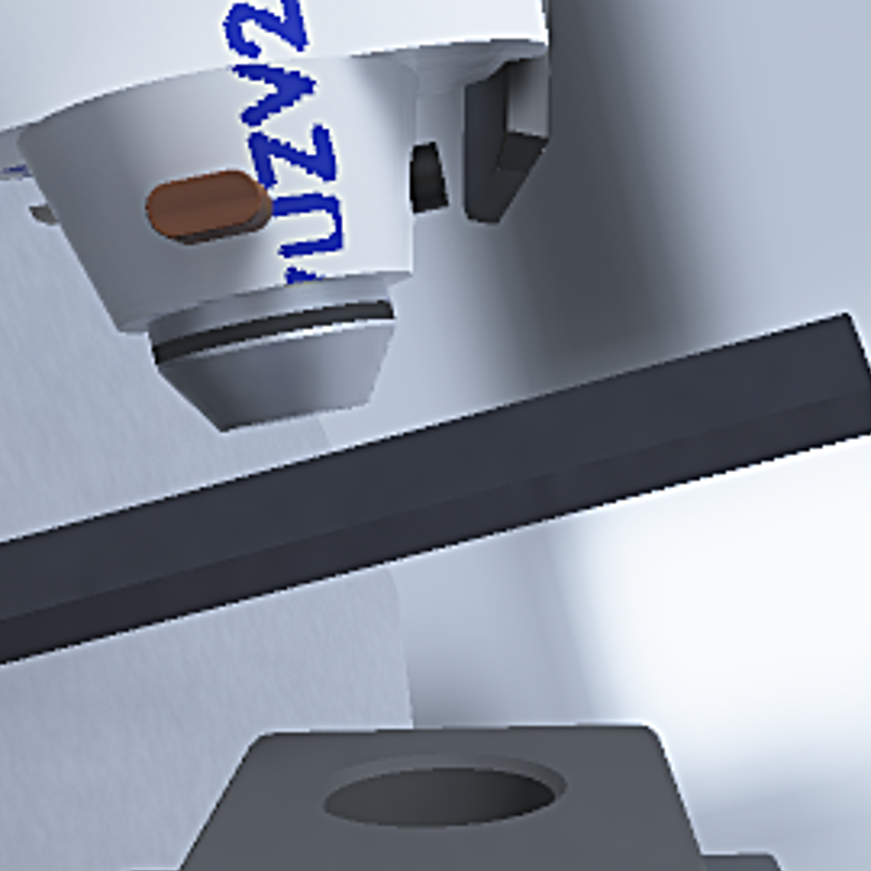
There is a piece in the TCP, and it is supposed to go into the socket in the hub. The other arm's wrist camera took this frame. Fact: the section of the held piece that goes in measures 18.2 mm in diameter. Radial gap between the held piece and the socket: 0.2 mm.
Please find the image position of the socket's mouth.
(439, 787)

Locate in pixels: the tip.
(295, 417)

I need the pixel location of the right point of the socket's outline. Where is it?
(553, 781)

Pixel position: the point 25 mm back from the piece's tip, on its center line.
(208, 63)

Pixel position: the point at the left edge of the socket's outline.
(322, 793)

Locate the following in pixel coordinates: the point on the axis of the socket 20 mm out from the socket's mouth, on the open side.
(427, 535)

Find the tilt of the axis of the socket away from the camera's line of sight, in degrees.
73.5°

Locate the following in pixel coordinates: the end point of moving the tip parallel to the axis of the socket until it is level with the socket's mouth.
(321, 774)

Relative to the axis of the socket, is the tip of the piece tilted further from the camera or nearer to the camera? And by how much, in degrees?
Nearer, 4.4°

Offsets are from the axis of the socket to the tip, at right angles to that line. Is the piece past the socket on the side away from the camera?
Yes

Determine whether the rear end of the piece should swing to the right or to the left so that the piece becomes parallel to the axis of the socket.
Right

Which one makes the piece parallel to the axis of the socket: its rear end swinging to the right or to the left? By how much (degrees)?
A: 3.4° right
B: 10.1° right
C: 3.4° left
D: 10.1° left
B

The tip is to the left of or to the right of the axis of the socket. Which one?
Left
